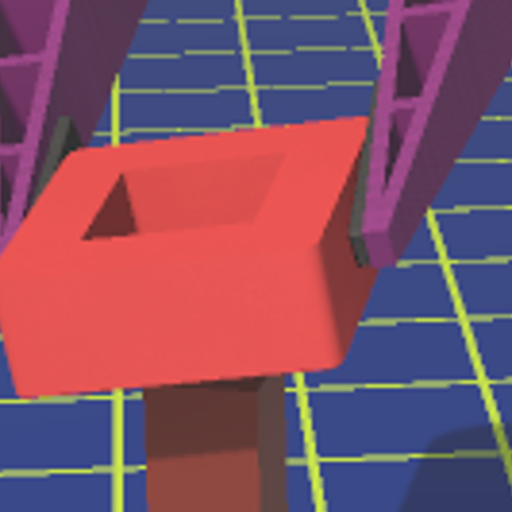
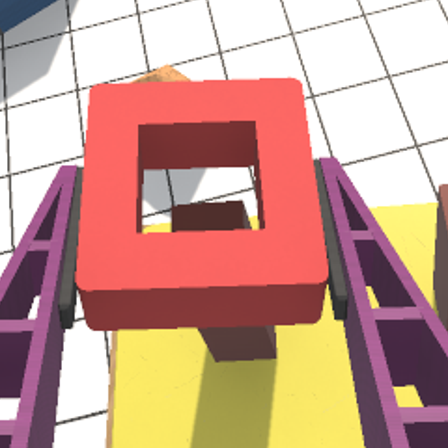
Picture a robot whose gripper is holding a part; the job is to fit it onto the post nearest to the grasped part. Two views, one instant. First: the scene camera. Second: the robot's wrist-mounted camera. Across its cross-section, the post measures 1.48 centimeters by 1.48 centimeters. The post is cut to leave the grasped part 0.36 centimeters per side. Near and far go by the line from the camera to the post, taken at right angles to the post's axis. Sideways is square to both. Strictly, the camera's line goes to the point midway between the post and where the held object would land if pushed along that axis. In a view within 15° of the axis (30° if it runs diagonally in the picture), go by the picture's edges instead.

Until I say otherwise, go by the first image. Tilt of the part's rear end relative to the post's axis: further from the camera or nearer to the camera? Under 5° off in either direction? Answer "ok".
ok
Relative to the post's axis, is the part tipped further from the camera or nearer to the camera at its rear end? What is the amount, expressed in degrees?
3° nearer
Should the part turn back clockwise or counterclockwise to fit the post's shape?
clockwise
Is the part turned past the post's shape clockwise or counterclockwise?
counterclockwise
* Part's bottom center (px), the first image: (211, 311)
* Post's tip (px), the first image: (214, 367)
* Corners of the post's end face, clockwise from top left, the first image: (173, 343), (284, 350), (256, 392), (142, 384)
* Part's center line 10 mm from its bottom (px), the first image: (195, 239)
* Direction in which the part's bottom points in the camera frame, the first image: [0.19, 0.91, 0.36]
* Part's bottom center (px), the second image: (200, 218)
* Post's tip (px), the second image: (207, 238)
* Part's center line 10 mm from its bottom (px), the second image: (199, 191)
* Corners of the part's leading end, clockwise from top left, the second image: (97, 130), (296, 124), (323, 324), (84, 332)
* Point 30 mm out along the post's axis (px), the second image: (178, 170)
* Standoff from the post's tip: 7.7 mm
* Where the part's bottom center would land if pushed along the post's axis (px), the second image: (206, 234)
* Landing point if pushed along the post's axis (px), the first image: (213, 369)
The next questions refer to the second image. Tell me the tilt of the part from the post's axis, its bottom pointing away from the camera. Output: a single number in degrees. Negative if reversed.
-2
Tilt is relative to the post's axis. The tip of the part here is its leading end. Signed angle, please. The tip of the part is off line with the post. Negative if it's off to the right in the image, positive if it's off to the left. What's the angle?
10°
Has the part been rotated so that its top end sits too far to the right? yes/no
yes
